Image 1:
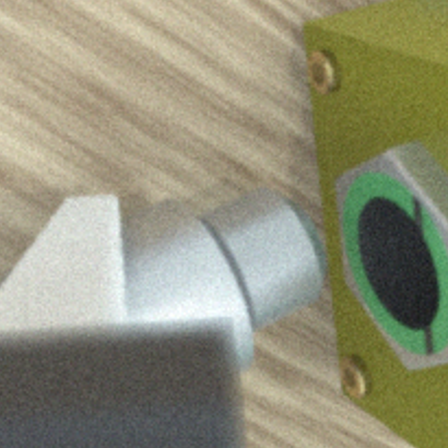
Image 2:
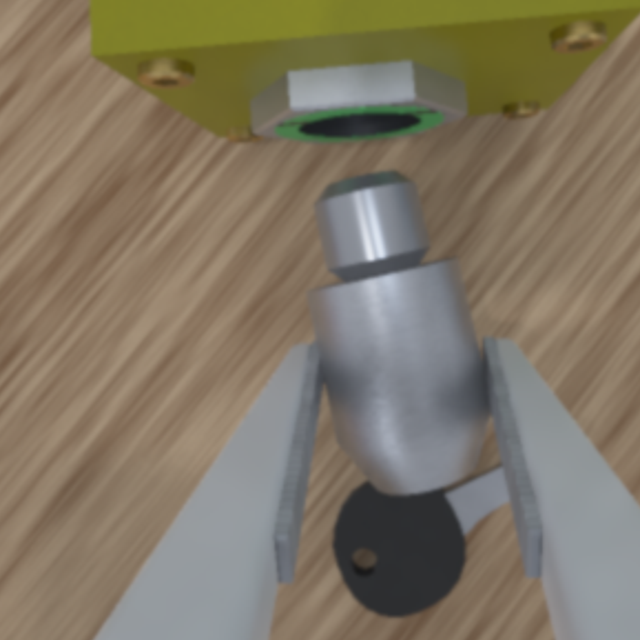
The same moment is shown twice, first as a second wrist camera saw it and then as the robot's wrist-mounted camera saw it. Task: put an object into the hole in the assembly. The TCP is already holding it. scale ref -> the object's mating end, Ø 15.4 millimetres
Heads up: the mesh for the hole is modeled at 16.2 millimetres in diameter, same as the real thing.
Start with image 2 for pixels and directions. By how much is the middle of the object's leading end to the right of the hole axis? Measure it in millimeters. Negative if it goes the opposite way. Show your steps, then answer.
Tip at [361, 179], hole at [359, 125]
Gap along the axis ≈ 5.6 mm
Pushed straight in, it lands at [358, 141]
Its miss has a component of 2.6 px left
Scale that way ≈ 7.19 px/mm
Offset = 2.6 / 7.19 = 0.4 mm
Answer: -0.4

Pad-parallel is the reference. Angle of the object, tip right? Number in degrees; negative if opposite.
-11

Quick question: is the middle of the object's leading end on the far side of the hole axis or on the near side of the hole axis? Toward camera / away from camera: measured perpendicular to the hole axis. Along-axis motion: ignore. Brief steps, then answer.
Image 2: tip at [361, 179], hole at [359, 125]
Image 1: tip at [301, 237], hole at [396, 263]
Let g be the gap along the axis, d the offset away from image 2's camera, and s the offset to the right in image 2
s ≈ -0.4 mm
In image 2 it looks 7.8 mm out along the axis: 0.98 g + 0.19 d = 7.8
In image 1 it looks -6.8 mm across the axis (down is positive): -0.54 d + 0.84 s = -6.8
Solving: g = 5.6 mm, d = 12.0 mm
Answer: Far side

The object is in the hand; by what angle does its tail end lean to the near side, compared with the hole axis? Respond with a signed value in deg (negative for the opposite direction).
0

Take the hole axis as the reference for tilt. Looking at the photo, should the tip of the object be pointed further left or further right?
It should be pointed further right.

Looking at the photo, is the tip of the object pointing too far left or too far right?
It's pointing too far left.
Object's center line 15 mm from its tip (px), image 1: [196, 287]
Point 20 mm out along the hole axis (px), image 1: [249, 315]
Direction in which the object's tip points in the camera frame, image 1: [0.87, -0.35, 0.34]
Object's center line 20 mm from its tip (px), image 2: [391, 315]
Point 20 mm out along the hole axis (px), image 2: [372, 280]
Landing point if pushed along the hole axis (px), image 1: [339, 224]
